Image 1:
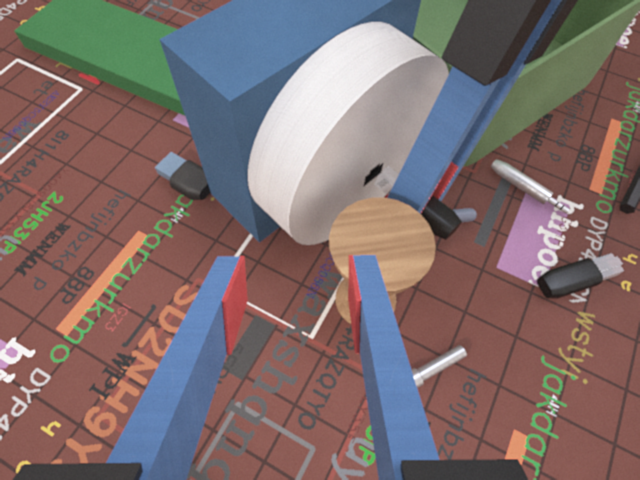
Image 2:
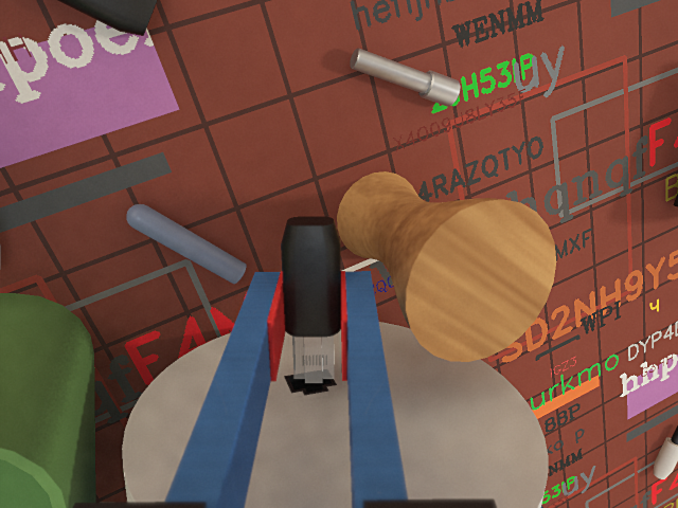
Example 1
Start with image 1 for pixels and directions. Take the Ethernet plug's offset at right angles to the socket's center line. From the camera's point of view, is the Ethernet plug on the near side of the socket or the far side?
The near side.
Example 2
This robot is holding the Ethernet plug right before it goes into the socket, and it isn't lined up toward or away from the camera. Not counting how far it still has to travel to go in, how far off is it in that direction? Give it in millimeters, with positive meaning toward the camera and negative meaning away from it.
+3.7 mm
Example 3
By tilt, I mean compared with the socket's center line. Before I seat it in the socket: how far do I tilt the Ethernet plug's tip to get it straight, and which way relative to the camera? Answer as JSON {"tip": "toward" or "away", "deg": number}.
{"tip": "away", "deg": 2}
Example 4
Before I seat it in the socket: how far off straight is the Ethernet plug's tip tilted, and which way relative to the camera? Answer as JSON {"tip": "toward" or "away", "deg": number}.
{"tip": "toward", "deg": 2}
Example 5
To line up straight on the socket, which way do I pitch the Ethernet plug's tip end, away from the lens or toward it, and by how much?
Away from the lens, 2°
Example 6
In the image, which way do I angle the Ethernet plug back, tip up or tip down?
Tip up
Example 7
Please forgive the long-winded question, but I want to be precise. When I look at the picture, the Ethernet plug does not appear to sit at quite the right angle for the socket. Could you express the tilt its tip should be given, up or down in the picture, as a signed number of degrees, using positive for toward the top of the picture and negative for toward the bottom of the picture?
+2°
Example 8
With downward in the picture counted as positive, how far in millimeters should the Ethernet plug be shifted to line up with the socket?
+2.4 mm
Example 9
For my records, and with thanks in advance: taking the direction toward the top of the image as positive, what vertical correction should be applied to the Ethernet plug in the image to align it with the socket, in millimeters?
-2.4 mm
